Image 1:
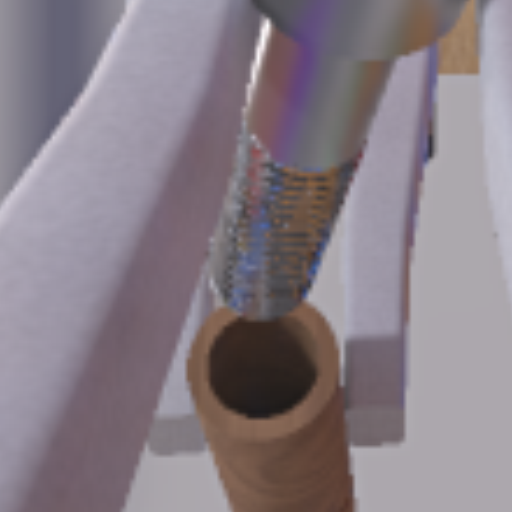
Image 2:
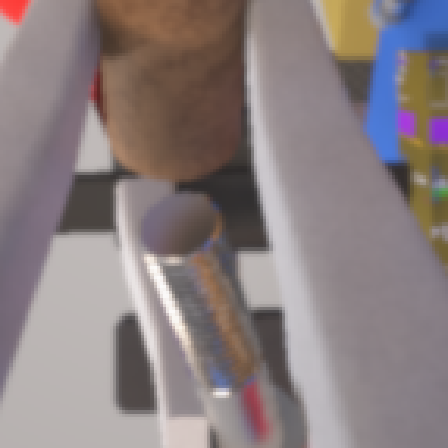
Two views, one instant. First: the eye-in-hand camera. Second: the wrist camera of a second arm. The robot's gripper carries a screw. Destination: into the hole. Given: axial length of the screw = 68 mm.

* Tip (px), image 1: (260, 271)
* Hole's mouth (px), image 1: (263, 363)
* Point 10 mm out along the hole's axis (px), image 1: (255, 327)
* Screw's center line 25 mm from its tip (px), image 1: (294, 160)
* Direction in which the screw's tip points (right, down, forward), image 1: [-0.21, 0.60, 0.77]
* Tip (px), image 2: (178, 224)
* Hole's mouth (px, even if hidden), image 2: (174, 130)
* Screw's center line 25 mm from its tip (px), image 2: (214, 329)
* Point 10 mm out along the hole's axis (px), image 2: (174, 182)
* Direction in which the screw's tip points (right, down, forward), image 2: [-0.20, -0.77, -0.61]
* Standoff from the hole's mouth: 12.1 mm
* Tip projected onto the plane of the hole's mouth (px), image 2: (177, 162)
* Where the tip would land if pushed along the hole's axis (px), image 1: (269, 316)
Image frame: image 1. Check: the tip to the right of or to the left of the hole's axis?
Right
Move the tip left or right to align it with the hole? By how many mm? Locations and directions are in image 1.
1.8 mm left
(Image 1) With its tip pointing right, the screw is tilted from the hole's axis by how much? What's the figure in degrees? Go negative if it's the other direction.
-11.8
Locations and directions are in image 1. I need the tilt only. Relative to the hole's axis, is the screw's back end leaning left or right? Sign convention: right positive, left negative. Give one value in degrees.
11.8
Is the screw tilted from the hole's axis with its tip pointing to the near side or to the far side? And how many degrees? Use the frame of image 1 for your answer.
3.2° to the far side
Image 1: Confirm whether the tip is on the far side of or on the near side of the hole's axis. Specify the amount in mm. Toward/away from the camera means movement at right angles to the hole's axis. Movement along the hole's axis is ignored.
5.3 mm to the far side
